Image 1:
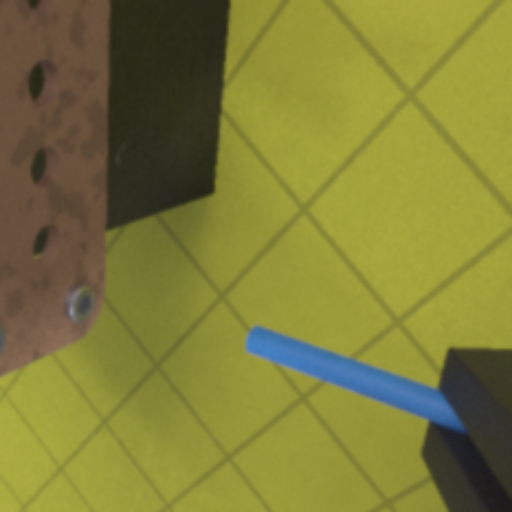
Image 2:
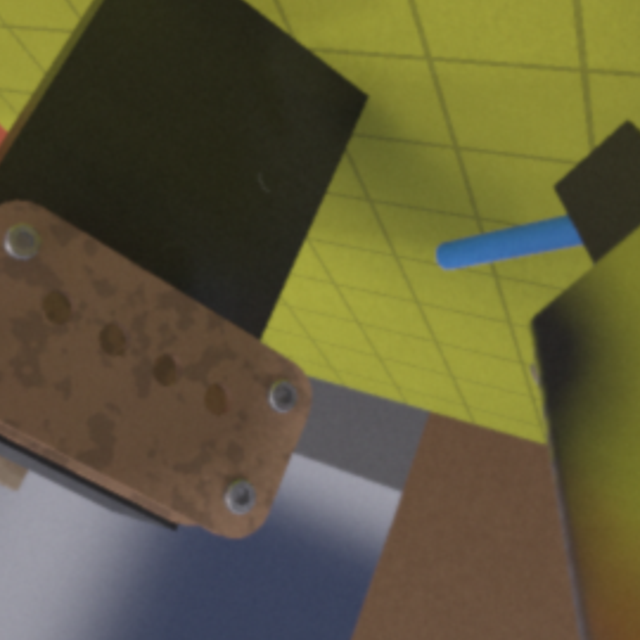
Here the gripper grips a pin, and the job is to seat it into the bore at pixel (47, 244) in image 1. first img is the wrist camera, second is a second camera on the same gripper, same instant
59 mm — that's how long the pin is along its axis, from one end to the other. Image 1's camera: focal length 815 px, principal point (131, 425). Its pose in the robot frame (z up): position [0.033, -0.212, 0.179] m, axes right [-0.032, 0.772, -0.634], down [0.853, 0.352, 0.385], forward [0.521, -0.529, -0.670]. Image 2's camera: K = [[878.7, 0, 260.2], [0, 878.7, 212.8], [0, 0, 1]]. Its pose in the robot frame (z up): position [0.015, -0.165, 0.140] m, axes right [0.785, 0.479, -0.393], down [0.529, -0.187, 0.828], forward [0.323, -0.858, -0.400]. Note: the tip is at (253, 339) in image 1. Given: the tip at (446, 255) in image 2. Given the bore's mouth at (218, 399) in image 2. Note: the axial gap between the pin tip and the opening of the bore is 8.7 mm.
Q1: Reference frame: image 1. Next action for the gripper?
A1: Move the pin 3 mm toward the top of the picture and 40 mm to the near side. Then slide it straight in.
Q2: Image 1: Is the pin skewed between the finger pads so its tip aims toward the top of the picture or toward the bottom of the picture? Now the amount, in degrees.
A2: up, 1°
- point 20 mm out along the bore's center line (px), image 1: (188, 290)
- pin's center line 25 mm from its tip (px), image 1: (410, 396)
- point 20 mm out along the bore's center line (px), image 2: (292, 398)
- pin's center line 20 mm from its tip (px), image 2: (546, 235)
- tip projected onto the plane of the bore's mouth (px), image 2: (411, 263)
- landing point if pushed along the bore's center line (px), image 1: (206, 322)
